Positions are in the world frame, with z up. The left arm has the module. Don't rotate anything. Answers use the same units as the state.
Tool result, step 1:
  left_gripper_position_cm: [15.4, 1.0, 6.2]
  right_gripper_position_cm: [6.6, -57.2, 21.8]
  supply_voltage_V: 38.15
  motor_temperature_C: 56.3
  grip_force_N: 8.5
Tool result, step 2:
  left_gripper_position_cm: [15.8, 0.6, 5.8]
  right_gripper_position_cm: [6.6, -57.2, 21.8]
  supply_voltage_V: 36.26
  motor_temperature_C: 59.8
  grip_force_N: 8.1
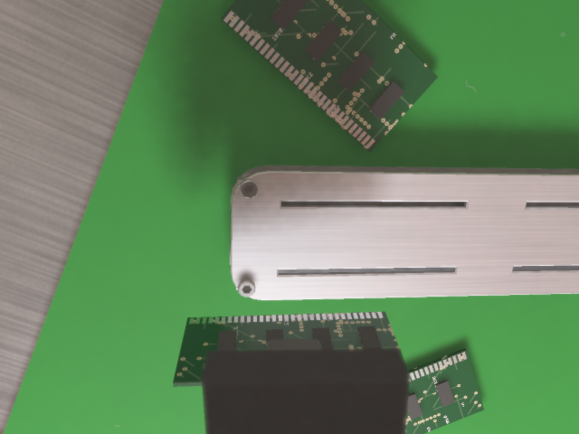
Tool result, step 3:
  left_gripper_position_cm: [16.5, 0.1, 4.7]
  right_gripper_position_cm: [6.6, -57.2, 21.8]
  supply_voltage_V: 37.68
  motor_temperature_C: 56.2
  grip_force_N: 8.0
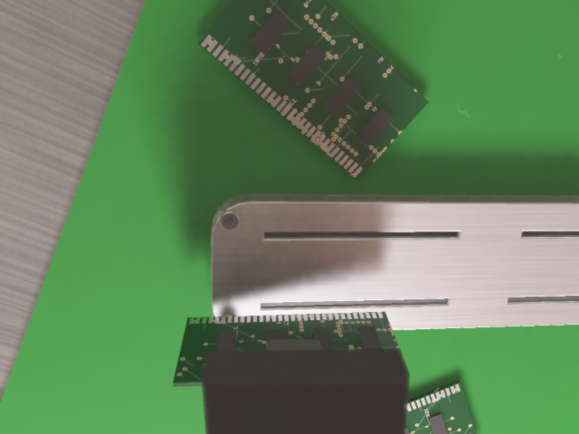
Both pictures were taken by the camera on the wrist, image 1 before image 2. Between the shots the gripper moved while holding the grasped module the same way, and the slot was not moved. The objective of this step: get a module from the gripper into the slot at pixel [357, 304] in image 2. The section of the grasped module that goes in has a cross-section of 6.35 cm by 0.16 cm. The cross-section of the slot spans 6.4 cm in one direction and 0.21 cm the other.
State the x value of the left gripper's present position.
16.5
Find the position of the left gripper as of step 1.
[15.4, 1.0, 6.2]
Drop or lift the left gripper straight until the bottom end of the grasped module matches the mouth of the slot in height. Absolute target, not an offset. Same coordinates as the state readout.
[16.5, 0.1, 4.3]
